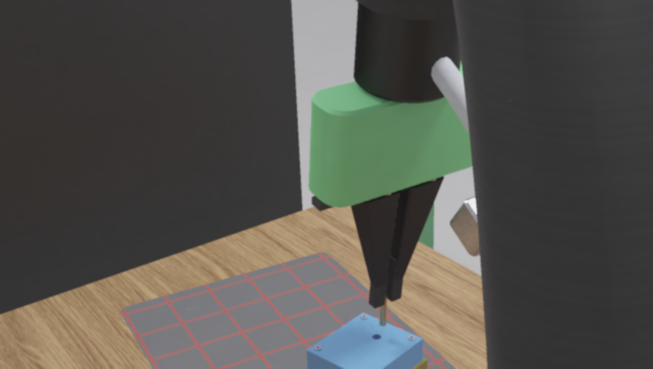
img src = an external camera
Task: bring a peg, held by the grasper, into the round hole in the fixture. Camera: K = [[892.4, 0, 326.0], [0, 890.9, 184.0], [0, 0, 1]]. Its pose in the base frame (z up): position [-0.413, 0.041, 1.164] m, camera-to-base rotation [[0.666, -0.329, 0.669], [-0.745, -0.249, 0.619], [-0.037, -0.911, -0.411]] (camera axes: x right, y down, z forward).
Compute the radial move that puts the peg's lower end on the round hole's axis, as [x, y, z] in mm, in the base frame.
[-1.7, 4.3, 0.0]

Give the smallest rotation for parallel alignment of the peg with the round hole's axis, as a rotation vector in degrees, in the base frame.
[-3, 1, 0]

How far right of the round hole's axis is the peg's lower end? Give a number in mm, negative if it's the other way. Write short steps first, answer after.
Lower end at (382, 324), round hole at (376, 336)
Gap along the axis ≈ 10.5 mm
Pushed straight in, it lands at (383, 337)
Its miss has a component of 6.5 px right
Scale that way ≈ 1.46 px/mm
Offset = 6.5 / 1.46 = 4.5 mm
=> +4.5

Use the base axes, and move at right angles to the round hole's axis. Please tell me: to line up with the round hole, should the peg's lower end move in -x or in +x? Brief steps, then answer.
Move right ≈ -4.4 mm, along [0.63, -0.77, 0.00]
Move away from the camera ≈ 1.4 mm, along [0.77, 0.63, 0.00]
x: -4.4 × 0.63 + 1.4 × 0.77 = -1.7 mm
=> -x
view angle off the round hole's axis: 56°
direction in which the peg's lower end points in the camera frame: [0.02, 0.89, 0.45]
